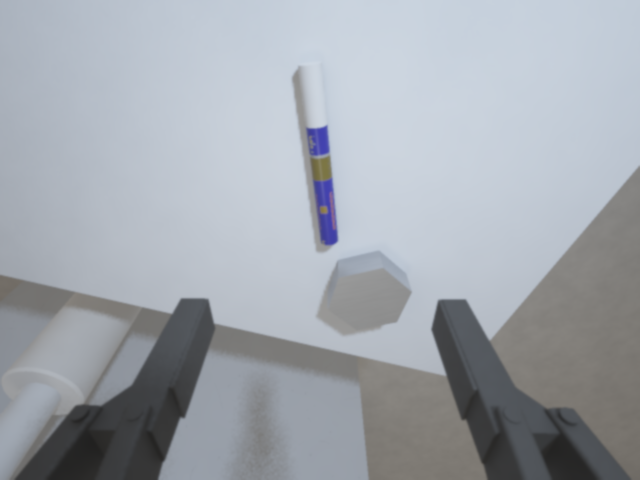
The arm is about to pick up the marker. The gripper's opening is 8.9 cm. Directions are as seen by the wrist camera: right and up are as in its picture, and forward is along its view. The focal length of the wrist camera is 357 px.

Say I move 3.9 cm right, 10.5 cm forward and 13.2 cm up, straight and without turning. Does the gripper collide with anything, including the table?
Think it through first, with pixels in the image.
Path of the gripper's tip: (322, 314) to (377, 93)
Height above the table: 16.5 cm to 0.5 cm
After 16.2 cm, a finger hits the marker at (308, 88).
Answer: Yes.

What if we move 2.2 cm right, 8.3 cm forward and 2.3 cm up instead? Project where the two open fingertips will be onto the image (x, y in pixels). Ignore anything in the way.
(286, 250) and (426, 250)

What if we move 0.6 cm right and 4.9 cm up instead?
(226, 192) and (447, 193)
